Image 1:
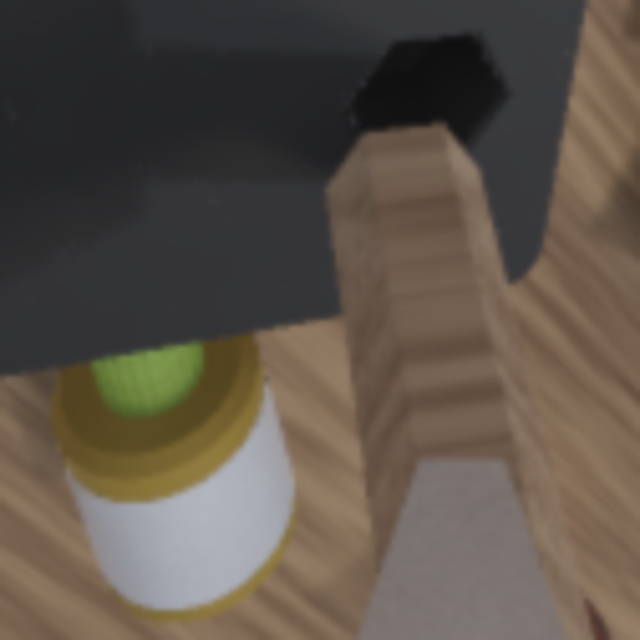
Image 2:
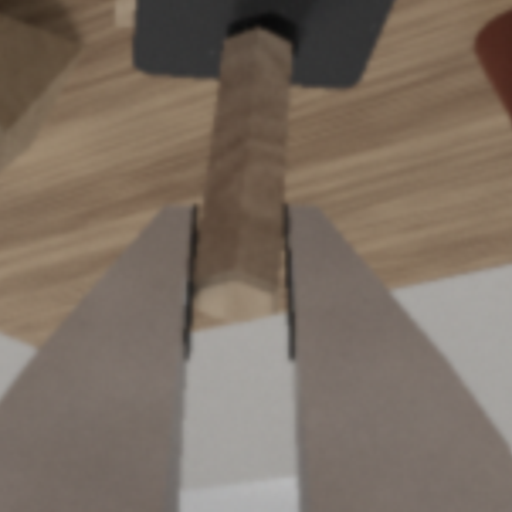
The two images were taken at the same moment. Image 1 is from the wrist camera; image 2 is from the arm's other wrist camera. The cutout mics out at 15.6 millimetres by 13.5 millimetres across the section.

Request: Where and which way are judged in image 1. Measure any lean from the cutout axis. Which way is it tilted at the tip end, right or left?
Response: right
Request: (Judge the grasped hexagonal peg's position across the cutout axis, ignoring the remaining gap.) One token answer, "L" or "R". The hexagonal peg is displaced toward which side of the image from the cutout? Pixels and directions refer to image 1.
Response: L
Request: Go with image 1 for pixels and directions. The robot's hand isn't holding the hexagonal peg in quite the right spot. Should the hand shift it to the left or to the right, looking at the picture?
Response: It should shift it to the right.
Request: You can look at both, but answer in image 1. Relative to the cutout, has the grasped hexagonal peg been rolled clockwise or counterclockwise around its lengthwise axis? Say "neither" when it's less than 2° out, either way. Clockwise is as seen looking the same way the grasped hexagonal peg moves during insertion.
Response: Counterclockwise
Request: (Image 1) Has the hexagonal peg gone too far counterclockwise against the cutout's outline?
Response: Yes
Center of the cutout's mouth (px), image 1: (427, 103)
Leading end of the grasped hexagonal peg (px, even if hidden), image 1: (401, 171)
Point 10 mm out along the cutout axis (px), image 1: (466, 178)
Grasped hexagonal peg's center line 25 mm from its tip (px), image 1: (450, 429)
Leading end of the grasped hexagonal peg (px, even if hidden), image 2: (258, 52)
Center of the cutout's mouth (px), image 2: (264, 40)
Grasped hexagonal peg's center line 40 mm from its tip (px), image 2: (240, 249)
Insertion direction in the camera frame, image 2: [0.00, -0.80, 0.61]
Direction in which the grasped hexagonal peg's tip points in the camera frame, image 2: [0.07, -0.68, 0.73]
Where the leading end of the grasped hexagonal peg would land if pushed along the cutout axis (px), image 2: (258, 24)
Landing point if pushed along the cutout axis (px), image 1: (380, 126)
